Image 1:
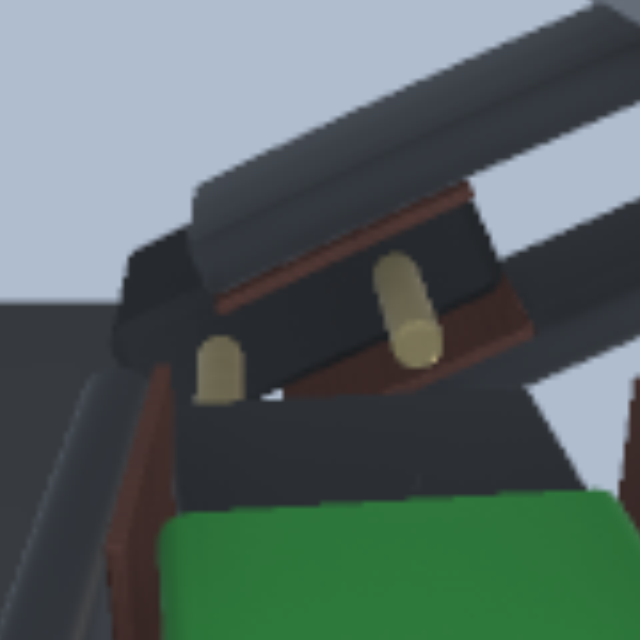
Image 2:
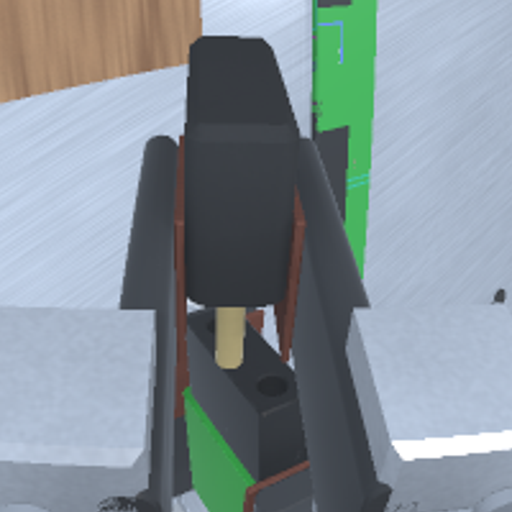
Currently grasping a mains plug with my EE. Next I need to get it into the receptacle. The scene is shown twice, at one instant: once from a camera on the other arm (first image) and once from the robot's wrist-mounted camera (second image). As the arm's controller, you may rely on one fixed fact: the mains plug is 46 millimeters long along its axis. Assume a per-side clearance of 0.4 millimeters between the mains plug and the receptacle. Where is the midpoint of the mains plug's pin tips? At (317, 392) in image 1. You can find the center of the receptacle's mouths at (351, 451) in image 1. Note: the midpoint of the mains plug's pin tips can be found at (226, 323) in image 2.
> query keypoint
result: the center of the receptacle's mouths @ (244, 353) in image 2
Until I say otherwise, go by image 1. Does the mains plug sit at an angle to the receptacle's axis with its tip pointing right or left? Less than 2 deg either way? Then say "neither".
left

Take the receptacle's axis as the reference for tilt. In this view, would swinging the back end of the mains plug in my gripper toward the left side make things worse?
No

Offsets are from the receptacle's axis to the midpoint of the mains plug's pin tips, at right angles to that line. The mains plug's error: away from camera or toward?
Toward the camera.

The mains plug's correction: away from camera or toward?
Away from the camera.

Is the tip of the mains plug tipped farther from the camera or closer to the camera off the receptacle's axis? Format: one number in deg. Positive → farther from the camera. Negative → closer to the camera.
-3

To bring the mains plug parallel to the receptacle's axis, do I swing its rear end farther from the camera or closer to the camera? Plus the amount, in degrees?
3 deg closer

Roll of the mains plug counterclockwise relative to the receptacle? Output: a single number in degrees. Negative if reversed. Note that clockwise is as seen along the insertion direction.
-26
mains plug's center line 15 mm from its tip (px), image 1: (308, 327)
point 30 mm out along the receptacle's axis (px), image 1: (307, 312)
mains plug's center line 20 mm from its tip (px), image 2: (230, 227)
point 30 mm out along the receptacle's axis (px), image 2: (242, 205)
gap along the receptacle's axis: 6 mm
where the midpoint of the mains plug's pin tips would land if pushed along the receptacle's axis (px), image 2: (227, 351)
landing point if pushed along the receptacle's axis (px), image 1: (327, 426)

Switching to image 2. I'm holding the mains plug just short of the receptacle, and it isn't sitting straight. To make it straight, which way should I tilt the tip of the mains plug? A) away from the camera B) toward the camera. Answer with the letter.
B

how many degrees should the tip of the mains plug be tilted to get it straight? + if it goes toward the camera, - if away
+3°
